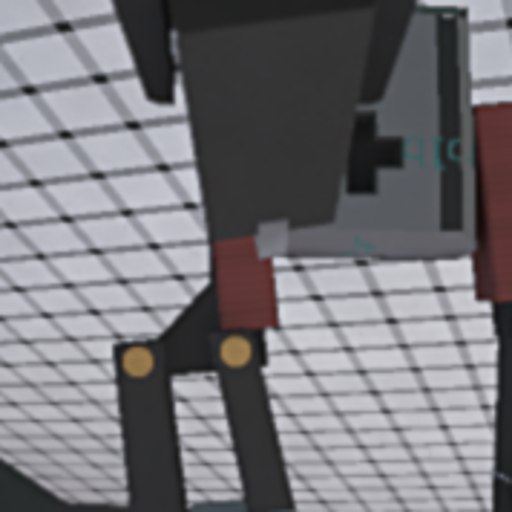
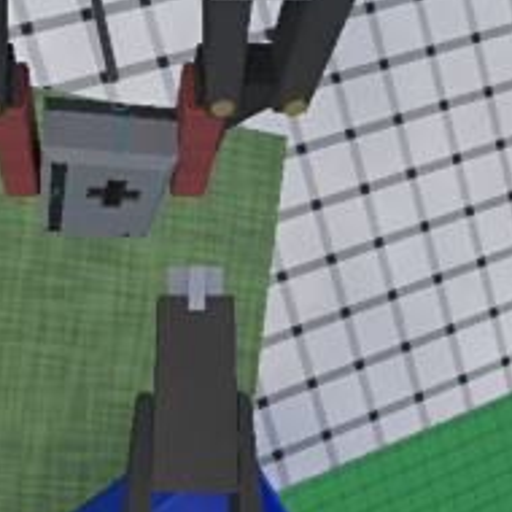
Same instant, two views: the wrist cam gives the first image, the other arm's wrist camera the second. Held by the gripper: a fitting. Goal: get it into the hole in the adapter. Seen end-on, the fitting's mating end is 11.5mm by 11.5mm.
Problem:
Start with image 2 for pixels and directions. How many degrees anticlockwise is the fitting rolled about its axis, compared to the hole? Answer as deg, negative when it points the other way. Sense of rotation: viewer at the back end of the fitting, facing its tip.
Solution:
10

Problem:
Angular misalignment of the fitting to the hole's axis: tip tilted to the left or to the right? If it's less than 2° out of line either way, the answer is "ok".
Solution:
ok

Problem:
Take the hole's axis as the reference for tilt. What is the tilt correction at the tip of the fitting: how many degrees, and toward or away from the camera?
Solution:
21° away from the camera

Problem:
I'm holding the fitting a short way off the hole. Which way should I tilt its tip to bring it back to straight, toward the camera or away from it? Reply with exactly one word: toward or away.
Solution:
away

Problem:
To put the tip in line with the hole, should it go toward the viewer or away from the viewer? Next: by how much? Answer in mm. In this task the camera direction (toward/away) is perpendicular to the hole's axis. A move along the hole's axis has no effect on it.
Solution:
11 mm away

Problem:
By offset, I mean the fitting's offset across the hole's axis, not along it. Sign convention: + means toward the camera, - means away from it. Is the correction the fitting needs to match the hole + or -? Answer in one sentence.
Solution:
The correction is -.

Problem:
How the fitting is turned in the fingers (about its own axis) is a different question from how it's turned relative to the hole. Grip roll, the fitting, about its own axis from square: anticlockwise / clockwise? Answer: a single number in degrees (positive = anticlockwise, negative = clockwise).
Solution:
10

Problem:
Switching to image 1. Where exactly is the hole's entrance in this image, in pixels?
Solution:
(361, 151)

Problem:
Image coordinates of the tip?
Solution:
(264, 218)

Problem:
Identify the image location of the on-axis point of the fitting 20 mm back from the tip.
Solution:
(264, 130)

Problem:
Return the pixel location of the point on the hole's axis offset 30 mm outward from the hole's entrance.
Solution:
(391, 100)

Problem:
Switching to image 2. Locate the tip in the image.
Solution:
(194, 266)

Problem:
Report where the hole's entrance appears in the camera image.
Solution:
(113, 194)

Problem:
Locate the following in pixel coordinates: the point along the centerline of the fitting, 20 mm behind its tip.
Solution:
(193, 359)

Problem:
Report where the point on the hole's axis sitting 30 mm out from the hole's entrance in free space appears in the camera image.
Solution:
(112, 307)

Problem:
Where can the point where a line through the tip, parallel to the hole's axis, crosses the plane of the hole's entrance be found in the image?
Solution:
(190, 166)

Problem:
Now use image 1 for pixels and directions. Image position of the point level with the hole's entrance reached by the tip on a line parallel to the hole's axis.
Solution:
(257, 245)

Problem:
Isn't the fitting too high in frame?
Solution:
No
